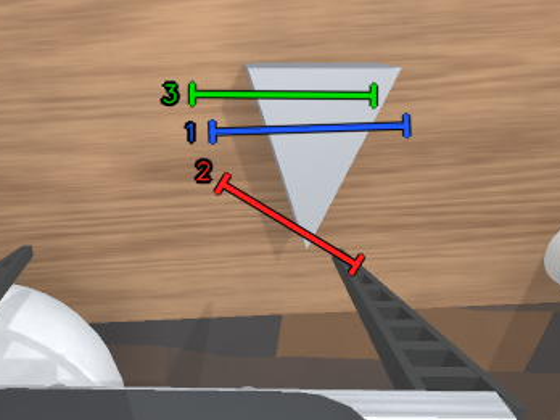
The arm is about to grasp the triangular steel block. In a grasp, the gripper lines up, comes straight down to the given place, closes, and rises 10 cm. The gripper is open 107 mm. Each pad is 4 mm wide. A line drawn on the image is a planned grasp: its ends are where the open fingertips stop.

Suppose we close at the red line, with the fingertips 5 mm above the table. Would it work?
No.
